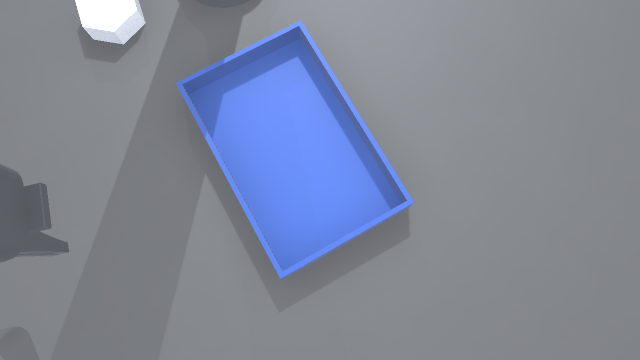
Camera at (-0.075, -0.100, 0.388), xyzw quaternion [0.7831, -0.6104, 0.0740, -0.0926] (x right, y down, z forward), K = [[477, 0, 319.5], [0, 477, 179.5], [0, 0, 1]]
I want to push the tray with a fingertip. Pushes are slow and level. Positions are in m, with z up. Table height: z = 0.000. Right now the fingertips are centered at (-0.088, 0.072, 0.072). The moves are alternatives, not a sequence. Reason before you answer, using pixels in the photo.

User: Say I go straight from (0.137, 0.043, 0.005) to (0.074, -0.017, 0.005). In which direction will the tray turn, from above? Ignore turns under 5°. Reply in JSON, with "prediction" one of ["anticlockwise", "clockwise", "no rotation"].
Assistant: Center of mass: (292, 147)
Path: (221, 19) to (267, 98)
Looking along the push, its line passes 0.002 m left of the center of mass.
That leaves almost no lever to turn it.
Answer: {"prediction": "no rotation"}

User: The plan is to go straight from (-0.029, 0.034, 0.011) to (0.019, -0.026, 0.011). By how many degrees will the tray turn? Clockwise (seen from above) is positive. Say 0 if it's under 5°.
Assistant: Center of mass: (292, 147)
Path: (171, 196) to (258, 159)
The line of the push goes through the center of mass.
That leaves almost no lever to turn it.
Answer: 0
